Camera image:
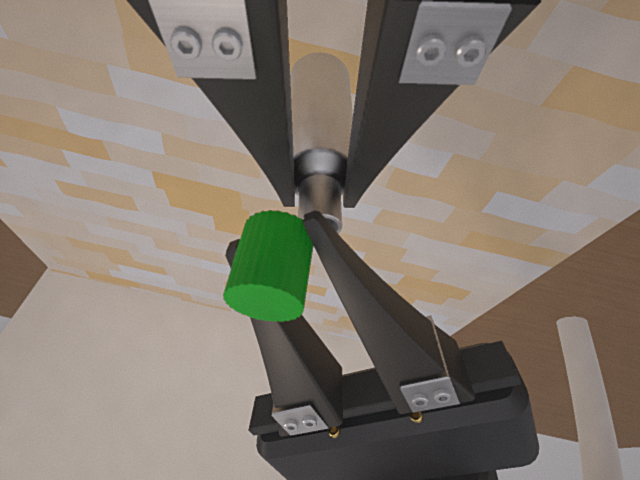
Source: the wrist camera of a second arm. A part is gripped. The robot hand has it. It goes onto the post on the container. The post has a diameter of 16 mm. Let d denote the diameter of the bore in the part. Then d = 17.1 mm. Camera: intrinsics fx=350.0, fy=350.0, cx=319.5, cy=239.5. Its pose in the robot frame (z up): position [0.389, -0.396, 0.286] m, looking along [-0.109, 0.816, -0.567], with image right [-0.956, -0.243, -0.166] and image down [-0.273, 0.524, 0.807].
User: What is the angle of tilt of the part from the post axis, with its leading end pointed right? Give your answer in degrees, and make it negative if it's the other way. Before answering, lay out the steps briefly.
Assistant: Leading end at [279, 233]
20 mm back along its center line: [266, 290]
If it were straight, that would be at [275, 293]
The difference has a component of 8.6 px left
At about 3.65 px/mm, that's 8.6 / 3.65 = 2.4 mm
Its back end leans asin(2.4 / 20) = 7° that way, so its leading end points right
So: 7
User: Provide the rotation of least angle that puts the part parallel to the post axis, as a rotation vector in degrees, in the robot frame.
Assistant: [-2, -7, 0]
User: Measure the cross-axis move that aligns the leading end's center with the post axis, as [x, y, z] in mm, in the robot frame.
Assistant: [-15.0, 9.5, -2.7]
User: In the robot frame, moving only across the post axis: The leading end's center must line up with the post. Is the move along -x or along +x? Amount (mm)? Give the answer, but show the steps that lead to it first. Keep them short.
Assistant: Move right ≈ 13.3 mm, along [-0.97, -0.18, -0.17]
Move farther from the camera ≈ 12.1 mm, along [-0.18, 0.98, -0.03]
x: 13.3 × -0.97 + 12.1 × -0.18 = -15.1 mm
So: -x, 15.1 mm
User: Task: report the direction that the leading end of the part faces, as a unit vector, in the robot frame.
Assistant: [0.05, 0.04, -1.00]
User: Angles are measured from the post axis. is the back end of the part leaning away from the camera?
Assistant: no
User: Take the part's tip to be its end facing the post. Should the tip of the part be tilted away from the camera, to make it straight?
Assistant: No
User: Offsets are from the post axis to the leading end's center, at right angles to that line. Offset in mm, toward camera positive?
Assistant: 12.1 mm
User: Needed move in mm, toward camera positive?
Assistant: -12.1 mm
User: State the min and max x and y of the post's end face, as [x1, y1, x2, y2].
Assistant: [297, 214, 342, 240]
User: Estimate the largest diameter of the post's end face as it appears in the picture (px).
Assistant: 45 px
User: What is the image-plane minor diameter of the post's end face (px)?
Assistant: 25 px
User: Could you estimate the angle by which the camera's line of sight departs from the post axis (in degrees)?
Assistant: 55°
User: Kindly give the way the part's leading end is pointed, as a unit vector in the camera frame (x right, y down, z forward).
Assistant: [0.11, -0.80, 0.59]
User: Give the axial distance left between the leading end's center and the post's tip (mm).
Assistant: 10.9 mm
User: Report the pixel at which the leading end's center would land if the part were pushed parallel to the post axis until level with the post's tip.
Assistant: [281, 205]
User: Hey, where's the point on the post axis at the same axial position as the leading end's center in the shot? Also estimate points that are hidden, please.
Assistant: [320, 254]
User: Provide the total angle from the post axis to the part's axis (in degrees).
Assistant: 8°
